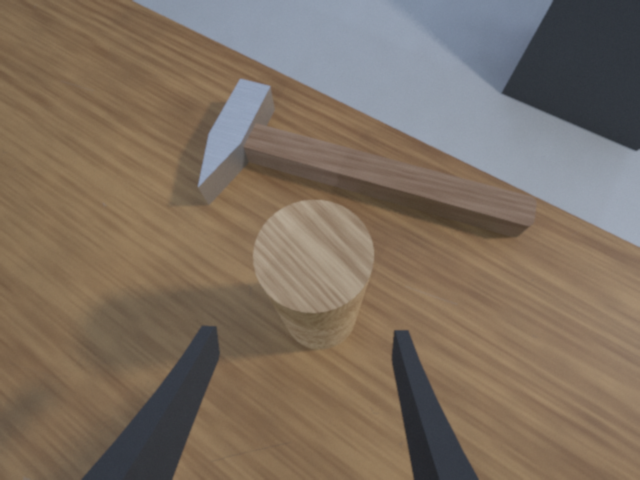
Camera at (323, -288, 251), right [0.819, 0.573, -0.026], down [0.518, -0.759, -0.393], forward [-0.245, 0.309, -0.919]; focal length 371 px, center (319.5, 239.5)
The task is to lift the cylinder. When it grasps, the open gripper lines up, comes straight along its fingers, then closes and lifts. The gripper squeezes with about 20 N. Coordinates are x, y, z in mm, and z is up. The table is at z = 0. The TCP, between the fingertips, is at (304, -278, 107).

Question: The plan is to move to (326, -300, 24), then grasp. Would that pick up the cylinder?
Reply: No.

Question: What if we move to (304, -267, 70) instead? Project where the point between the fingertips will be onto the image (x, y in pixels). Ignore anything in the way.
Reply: (322, 333)

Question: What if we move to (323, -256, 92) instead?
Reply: (371, 329)
